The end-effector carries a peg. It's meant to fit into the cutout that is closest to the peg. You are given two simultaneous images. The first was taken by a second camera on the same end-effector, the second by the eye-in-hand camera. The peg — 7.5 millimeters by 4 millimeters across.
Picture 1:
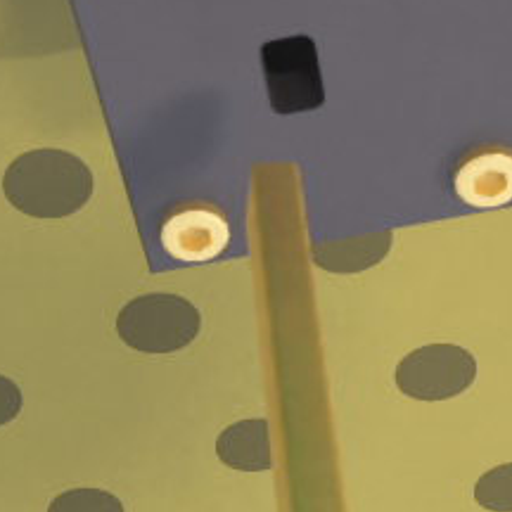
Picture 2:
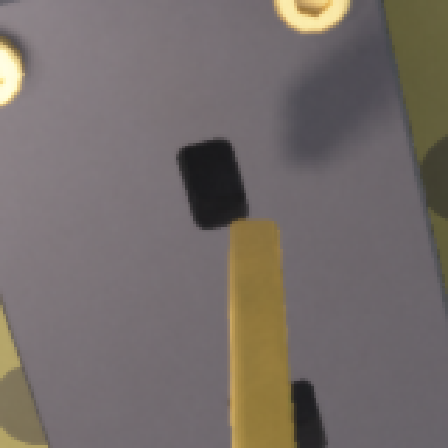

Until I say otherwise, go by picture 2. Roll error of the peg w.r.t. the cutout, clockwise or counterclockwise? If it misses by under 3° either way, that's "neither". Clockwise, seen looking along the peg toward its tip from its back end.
Clockwise
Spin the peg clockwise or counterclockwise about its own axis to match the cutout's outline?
Counterclockwise
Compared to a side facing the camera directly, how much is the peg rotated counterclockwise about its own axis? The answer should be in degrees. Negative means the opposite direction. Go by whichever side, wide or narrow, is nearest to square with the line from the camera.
-3.6
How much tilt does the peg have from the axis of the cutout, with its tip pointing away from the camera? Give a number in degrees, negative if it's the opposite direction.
0.0
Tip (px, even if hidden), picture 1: (271, 193)
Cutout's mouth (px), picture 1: (292, 75)
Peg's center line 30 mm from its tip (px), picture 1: (304, 455)
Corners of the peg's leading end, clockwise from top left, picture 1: (255, 162), (293, 162), (286, 223), (249, 222)
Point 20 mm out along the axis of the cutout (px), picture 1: (313, 218)
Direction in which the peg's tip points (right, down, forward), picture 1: [-0.03, -0.69, 0.72]
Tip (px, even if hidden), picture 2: (253, 259)
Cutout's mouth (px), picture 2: (213, 184)
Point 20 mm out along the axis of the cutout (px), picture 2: (215, 290)
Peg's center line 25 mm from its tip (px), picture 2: (261, 417)
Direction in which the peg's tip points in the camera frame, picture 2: [0.01, -0.50, 0.87]
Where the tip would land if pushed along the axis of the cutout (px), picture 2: (249, 177)
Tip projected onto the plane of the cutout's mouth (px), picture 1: (257, 81)
